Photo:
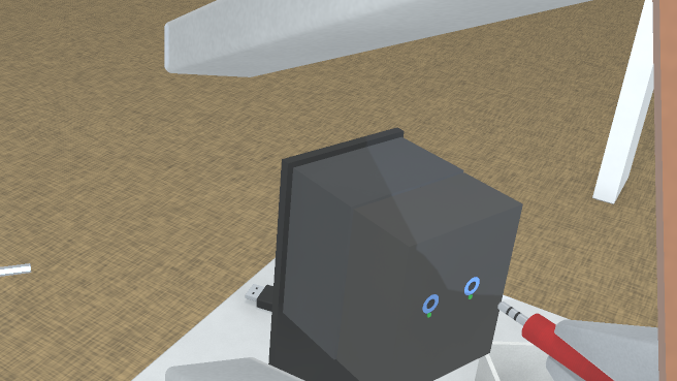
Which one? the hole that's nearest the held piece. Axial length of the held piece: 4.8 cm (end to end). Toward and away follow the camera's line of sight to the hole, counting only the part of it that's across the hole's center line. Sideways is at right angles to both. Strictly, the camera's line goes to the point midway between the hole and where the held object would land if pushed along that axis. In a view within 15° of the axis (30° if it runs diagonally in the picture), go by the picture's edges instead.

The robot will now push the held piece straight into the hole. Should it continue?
Yes. It's lined up and straight, so push it straight in.
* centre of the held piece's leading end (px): (500, 304)
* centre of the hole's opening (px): (471, 286)
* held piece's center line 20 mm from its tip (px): (545, 335)
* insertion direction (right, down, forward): [-0.52, -0.39, 0.76]
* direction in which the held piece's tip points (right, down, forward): [-0.52, -0.39, 0.76]
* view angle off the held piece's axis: 63°
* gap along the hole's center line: 13 mm
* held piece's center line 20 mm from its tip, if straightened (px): (545, 335)
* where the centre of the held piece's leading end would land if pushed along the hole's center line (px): (472, 285)
